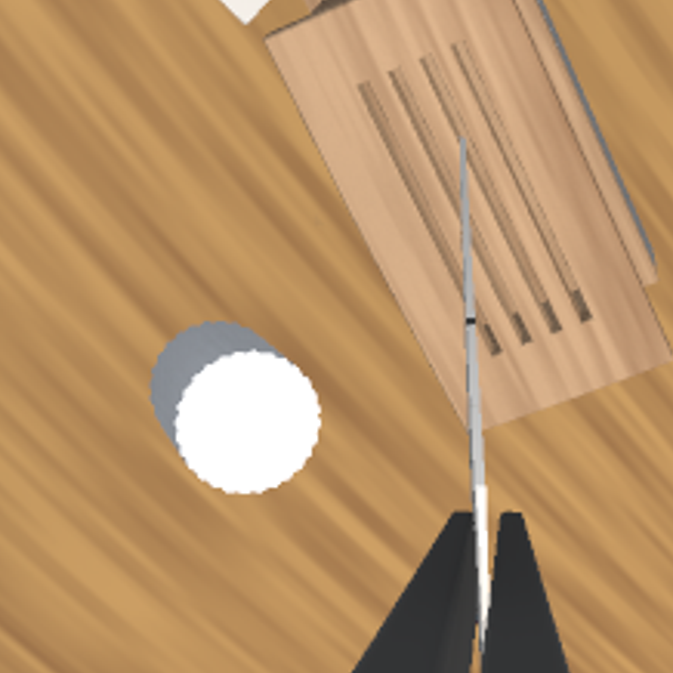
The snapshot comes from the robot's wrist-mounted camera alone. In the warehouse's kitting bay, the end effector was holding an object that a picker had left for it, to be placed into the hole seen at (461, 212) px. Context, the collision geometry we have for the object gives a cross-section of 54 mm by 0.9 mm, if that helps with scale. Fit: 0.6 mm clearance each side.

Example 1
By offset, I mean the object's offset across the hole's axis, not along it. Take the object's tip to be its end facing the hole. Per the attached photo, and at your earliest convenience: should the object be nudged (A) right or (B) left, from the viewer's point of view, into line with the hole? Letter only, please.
B
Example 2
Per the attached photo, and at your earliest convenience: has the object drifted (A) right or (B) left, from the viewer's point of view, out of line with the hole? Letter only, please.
A
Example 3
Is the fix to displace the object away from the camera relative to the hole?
No
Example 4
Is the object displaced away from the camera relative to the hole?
Yes
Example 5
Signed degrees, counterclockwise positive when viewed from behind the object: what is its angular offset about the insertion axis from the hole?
-23
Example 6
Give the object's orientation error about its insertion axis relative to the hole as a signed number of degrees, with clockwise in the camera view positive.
23°
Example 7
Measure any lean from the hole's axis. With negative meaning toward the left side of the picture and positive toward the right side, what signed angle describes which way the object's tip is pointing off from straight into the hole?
-5°
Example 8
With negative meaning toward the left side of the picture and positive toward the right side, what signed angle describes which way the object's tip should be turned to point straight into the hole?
+5°
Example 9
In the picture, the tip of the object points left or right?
left
